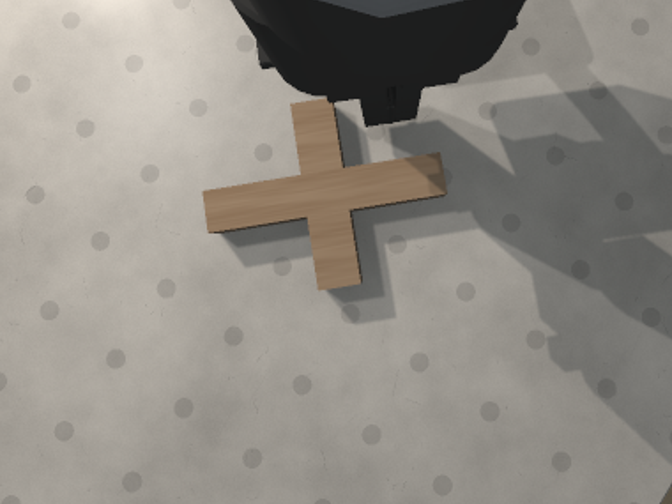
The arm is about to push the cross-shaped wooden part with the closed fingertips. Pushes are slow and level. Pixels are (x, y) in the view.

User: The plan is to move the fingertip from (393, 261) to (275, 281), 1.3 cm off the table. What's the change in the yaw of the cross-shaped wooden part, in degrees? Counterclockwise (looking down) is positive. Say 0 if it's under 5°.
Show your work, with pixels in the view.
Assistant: In the view, it goes mostly left.
The center of mass is at (327, 193).
The push's line passes below the center of mass.
Pushing left, below the center of mass, turns it clockwise.
Answer: -47
